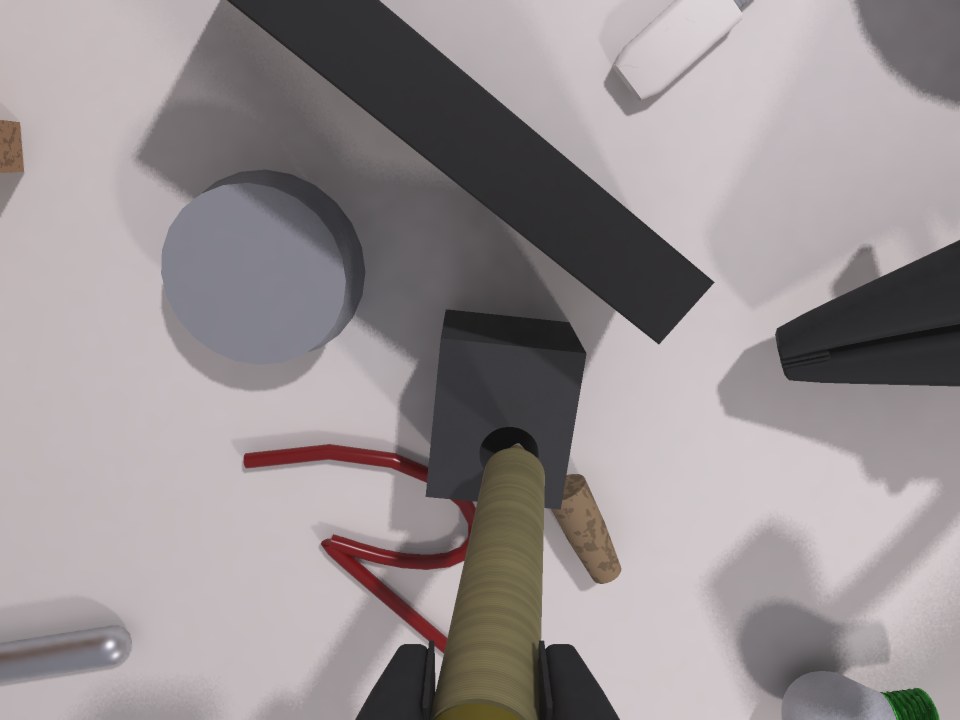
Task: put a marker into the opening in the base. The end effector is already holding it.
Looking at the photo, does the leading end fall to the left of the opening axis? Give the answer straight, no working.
No
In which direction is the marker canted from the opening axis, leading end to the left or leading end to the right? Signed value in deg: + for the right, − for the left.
6
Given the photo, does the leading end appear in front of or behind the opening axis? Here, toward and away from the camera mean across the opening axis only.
In front
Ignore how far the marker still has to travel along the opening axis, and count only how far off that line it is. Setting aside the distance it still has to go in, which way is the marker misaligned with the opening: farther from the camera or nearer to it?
Nearer
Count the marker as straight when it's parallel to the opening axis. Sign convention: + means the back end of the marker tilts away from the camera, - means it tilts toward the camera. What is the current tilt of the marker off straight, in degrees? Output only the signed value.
-2
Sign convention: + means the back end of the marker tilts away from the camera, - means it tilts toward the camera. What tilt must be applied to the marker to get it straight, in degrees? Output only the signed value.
+2
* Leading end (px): (517, 445)
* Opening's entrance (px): (508, 454)
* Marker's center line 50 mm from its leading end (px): (507, 528)
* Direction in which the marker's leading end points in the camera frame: [0.10, -0.29, 0.95]
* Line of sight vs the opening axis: 26 degrees
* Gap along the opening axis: 1.9 mm
